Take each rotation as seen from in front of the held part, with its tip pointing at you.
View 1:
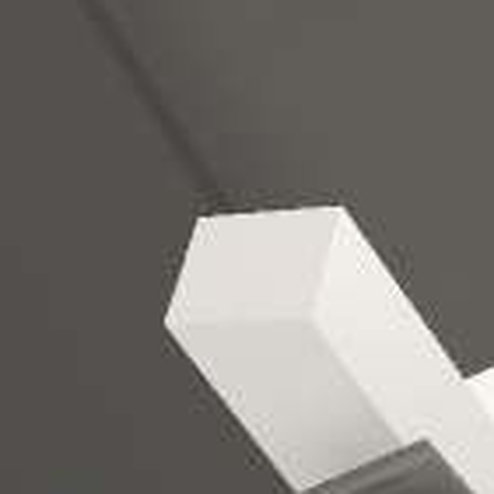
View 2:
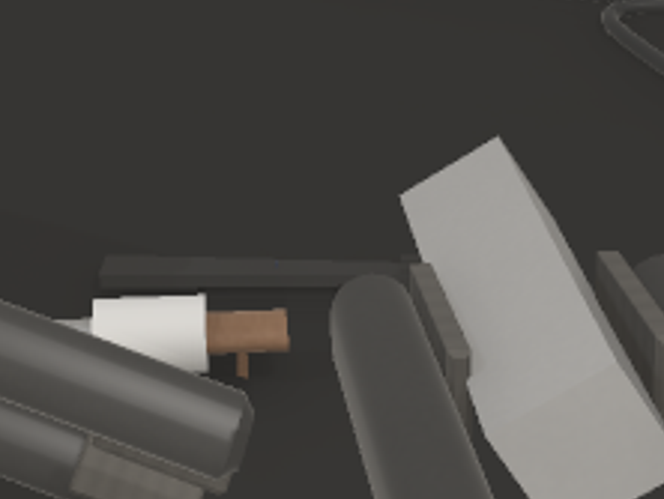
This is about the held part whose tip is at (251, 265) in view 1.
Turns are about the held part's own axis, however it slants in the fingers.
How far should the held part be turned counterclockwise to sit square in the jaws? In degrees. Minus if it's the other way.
31
